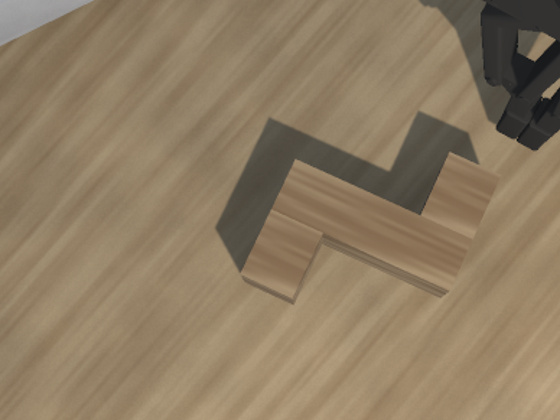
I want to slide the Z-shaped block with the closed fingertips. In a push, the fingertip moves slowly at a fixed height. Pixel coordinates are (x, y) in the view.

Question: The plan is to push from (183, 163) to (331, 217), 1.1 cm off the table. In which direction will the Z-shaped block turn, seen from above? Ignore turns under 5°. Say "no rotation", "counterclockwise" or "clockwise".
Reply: no rotation
